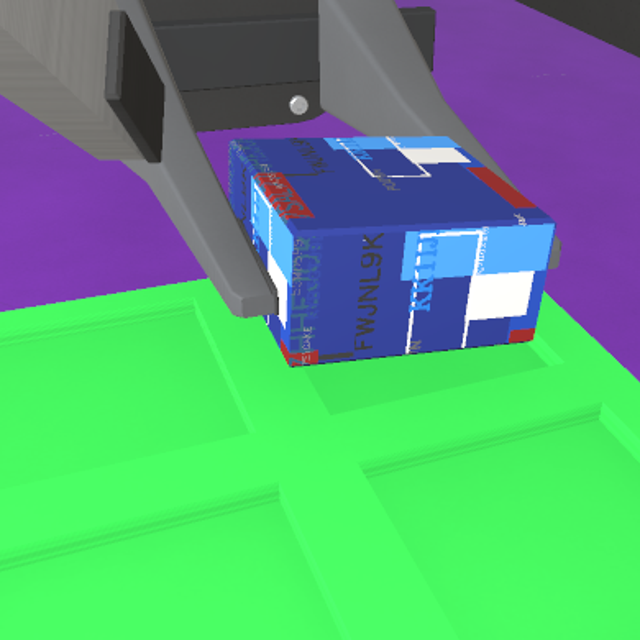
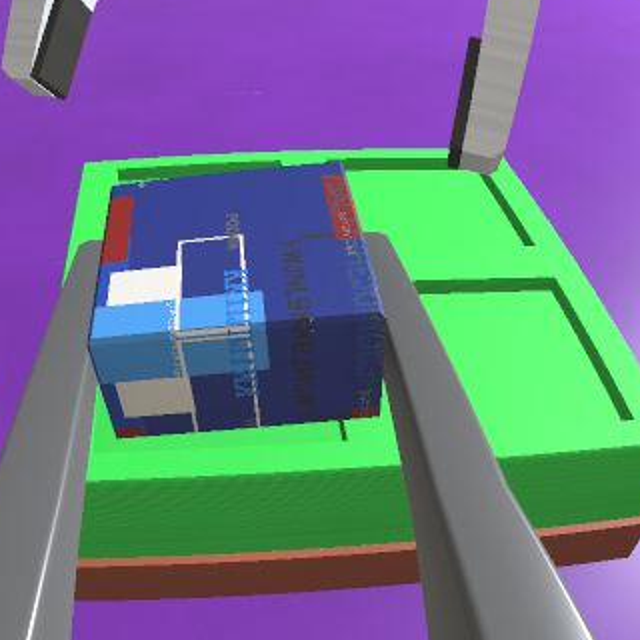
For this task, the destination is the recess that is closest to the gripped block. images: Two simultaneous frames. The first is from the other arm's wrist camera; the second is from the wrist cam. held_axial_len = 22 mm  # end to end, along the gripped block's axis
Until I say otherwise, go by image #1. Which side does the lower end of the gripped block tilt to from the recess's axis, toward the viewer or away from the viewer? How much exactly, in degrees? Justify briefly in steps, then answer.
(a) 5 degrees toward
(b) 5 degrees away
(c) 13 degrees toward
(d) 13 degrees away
If it were straight, the gripped block would be seen about 59° from end-on
It's seen about 64° from end-on
Its top leans 64 - 59 = 5° away from the viewer, so its lower end points toward the viewer
=> a

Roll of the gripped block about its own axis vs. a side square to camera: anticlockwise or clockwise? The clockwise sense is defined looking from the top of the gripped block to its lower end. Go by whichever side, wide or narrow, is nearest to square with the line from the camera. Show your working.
Across its lower end, its midline runs from (259, 306) to (475, 289)
Square to the camera, that would run from (257, 286) to (486, 308)
So it's rolled about 22° anticlockwise
=> Anticlockwise

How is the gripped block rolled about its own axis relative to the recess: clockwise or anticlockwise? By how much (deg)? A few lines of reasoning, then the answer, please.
Across its lower end, its midline runs from (259, 306) to (475, 289)
Matched to the recess, that would run from (261, 308) to (473, 287)
So it's rolled about 2° clockwise
=> 2 degrees clockwise
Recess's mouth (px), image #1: (402, 322)
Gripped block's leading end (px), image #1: (372, 297)
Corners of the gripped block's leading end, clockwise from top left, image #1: (233, 257), (433, 245), (526, 342), (292, 367)
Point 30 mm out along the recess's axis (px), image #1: (409, 159)
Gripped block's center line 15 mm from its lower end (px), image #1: (380, 215)
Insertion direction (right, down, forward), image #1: [-0.04, 0.80, 0.60]
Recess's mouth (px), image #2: (212, 359)
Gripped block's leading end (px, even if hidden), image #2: (242, 339)
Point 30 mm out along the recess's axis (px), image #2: (206, 214)
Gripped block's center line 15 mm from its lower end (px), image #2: (234, 271)
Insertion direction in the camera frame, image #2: [0.08, 0.72, 0.69]
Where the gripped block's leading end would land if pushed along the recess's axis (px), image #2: (242, 362)
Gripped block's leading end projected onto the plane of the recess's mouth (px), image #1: (372, 324)

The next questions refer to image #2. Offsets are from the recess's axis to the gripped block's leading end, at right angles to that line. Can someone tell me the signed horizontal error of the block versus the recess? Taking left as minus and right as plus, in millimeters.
+5.3 mm

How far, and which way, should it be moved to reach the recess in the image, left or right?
5.3 mm left
